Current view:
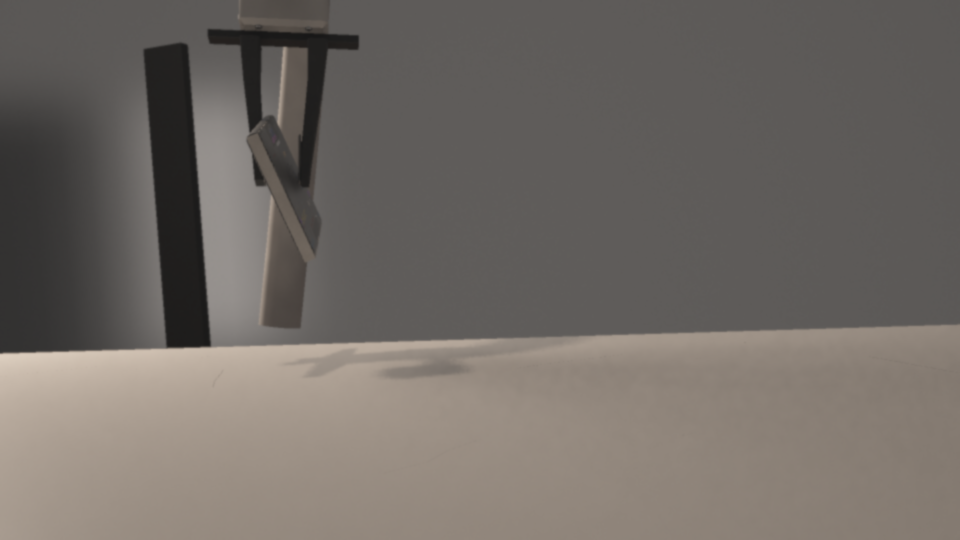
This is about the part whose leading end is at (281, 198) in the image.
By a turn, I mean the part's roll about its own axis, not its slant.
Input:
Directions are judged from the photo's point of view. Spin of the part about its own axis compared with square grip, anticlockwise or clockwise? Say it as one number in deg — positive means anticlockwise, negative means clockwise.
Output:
24
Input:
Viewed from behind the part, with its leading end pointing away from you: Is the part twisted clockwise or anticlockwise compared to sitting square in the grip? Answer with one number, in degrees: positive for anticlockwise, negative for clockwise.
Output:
-24
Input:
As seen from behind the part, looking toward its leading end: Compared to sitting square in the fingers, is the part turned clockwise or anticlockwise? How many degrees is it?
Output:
clockwise, 24°
